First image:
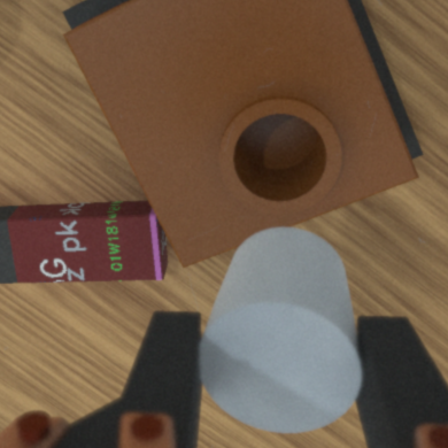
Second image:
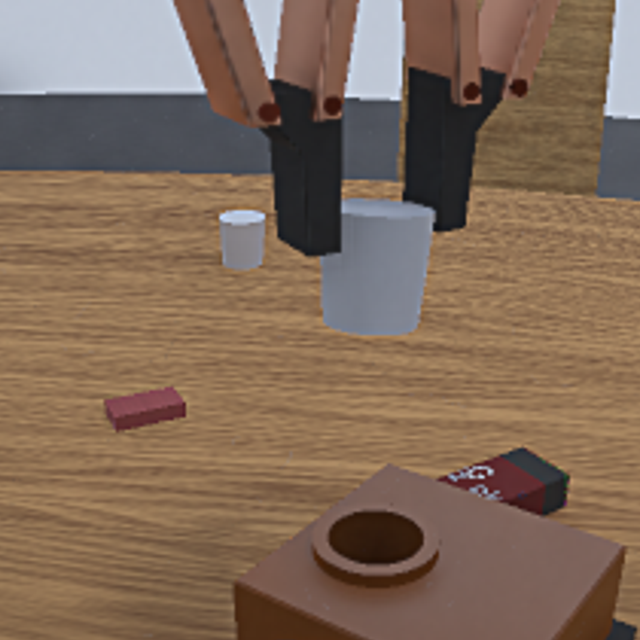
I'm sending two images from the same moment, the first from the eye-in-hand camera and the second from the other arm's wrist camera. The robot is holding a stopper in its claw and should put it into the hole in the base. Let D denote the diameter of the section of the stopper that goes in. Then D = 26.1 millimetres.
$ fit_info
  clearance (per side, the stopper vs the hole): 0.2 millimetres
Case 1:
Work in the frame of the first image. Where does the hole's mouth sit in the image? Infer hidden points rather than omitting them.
[279, 158]
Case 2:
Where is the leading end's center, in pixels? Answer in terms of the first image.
[287, 277]
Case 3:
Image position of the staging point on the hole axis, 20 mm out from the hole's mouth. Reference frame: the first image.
[282, 182]
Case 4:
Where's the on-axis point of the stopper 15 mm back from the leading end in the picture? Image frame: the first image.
[282, 321]
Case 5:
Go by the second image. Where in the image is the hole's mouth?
[375, 536]
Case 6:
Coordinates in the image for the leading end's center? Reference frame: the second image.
[370, 322]
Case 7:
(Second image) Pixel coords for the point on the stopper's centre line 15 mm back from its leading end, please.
[374, 263]
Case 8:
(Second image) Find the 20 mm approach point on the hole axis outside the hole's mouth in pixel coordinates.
[377, 473]
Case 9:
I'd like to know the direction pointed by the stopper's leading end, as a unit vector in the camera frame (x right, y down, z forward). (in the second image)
[-0.08, 0.93, 0.35]
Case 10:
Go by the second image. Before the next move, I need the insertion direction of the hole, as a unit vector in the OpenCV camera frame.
[-0.06, 0.88, 0.47]
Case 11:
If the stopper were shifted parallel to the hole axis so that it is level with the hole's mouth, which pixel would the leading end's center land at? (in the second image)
[364, 525]
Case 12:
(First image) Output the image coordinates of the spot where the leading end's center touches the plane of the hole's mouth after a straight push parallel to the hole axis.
[277, 178]
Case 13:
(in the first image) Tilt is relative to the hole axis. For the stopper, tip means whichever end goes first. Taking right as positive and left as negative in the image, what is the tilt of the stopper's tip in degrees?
6°
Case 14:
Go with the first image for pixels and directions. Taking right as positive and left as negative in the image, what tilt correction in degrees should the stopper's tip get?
-6°
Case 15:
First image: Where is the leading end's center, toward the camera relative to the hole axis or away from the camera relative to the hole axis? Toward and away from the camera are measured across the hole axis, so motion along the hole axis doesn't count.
away
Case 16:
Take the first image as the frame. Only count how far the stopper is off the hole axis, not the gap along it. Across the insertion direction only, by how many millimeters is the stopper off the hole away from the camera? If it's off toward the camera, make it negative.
+6.1 mm
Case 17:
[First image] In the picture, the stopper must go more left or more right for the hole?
More right
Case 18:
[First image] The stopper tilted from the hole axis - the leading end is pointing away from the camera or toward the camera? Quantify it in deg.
5 degrees toward
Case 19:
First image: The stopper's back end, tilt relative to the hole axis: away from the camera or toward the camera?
away
